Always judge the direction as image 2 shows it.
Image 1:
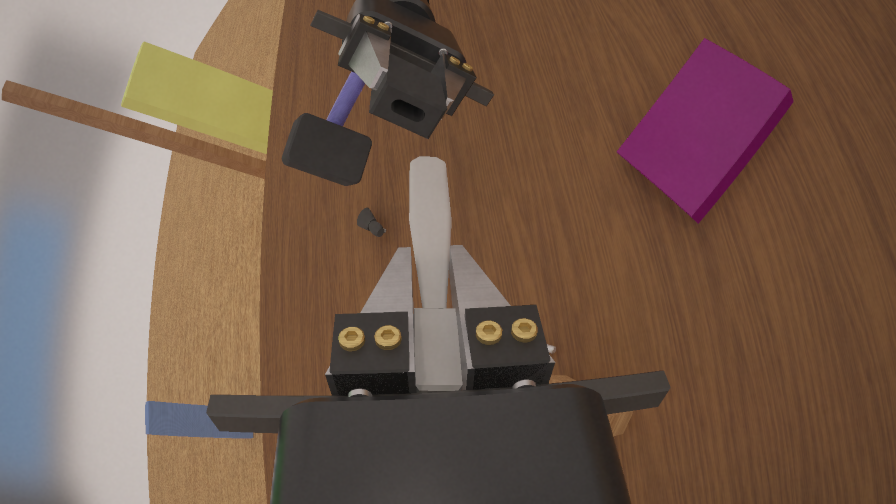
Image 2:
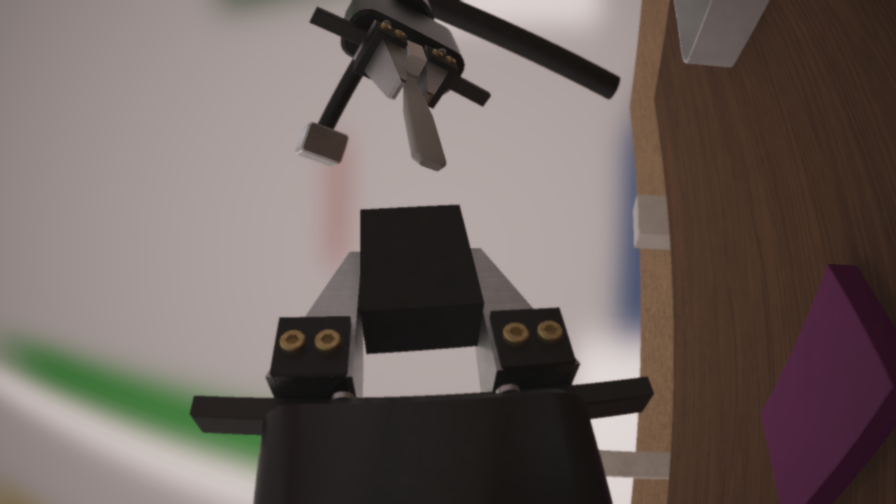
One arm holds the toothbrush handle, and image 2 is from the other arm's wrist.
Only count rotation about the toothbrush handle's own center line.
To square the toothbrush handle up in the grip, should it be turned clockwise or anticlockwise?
clockwise

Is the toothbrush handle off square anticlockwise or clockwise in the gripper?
anticlockwise

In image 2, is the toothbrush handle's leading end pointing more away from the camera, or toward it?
toward

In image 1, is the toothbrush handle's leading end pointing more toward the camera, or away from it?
away
